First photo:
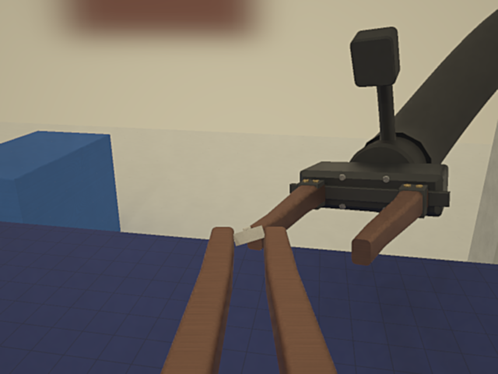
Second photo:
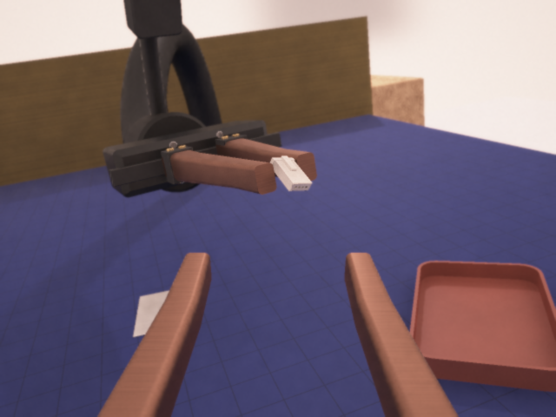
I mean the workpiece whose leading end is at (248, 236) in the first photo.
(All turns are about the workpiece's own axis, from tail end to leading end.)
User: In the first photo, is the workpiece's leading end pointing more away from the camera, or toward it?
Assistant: away
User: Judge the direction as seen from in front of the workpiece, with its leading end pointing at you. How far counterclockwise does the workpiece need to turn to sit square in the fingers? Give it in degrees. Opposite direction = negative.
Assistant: 17
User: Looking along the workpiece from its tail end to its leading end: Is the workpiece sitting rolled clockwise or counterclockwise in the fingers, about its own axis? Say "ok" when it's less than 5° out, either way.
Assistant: counterclockwise
